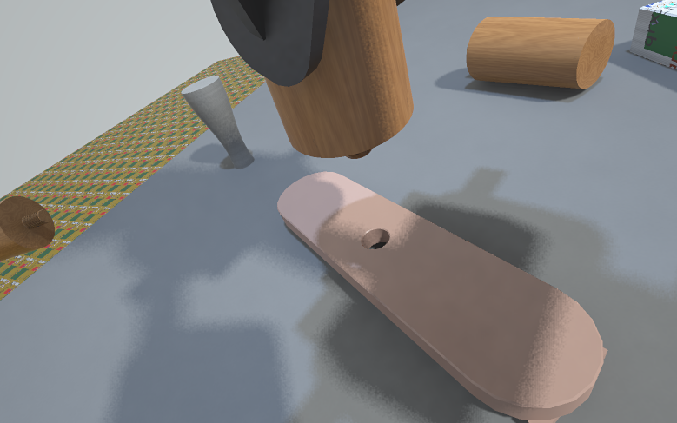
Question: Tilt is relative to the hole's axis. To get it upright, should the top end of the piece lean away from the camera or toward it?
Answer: away
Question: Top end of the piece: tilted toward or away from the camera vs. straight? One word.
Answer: toward
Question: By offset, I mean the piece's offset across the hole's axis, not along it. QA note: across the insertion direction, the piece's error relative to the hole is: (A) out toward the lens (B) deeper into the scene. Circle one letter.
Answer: B
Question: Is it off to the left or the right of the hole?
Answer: right
